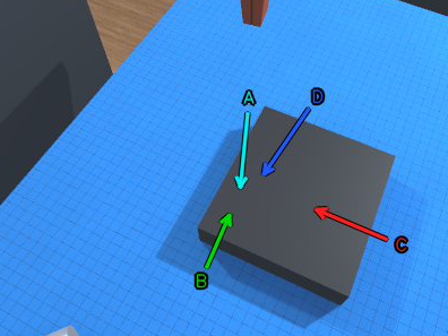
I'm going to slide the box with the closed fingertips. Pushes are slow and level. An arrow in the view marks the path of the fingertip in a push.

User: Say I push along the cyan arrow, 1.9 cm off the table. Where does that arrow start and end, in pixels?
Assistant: From [247, 113] to [240, 186]

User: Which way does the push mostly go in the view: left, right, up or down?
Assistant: down

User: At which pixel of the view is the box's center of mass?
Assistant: [299, 197]

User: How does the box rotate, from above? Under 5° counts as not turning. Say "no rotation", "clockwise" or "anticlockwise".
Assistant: anticlockwise
